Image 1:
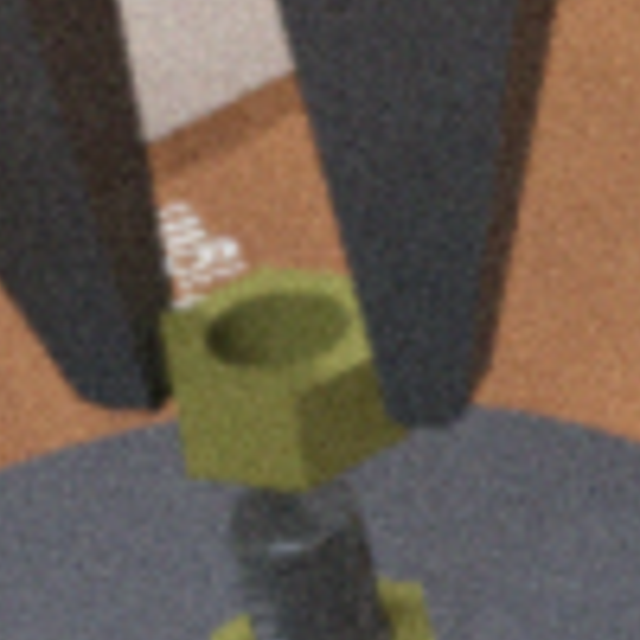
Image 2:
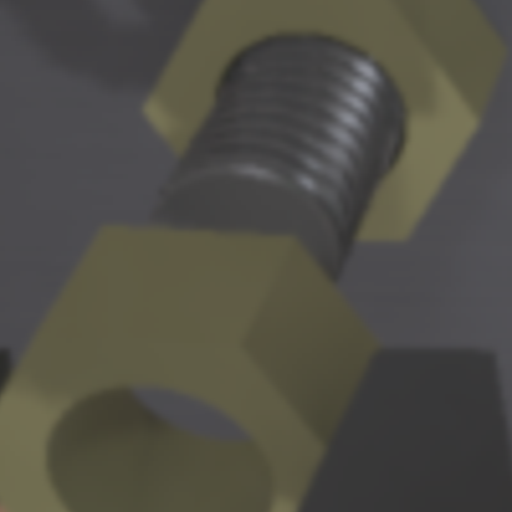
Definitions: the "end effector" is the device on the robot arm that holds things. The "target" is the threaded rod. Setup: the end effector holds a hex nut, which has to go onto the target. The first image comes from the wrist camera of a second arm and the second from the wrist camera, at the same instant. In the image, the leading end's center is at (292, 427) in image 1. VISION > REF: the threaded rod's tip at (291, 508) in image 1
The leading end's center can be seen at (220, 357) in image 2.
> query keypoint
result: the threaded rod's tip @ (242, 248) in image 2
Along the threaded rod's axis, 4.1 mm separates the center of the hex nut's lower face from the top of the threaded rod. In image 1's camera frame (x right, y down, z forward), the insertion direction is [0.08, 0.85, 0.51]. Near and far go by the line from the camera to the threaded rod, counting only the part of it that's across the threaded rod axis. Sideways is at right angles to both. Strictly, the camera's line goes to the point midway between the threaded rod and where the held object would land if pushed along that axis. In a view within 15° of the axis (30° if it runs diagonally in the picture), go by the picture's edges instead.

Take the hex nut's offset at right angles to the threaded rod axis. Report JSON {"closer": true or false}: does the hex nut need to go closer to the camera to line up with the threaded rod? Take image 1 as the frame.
{"closer": true}

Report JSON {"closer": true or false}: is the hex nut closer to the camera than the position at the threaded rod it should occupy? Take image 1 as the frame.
{"closer": false}

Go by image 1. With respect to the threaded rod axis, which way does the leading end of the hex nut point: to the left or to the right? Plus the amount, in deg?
Left, 4°

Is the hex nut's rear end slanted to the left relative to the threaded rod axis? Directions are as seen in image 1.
No
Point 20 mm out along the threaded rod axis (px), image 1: (226, 225)
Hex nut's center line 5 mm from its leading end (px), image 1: (282, 355)
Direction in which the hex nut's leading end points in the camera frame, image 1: [0.03, 0.88, 0.48]
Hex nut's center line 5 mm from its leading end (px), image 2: (176, 443)
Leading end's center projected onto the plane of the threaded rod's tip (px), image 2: (250, 296)
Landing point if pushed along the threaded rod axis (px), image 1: (305, 483)
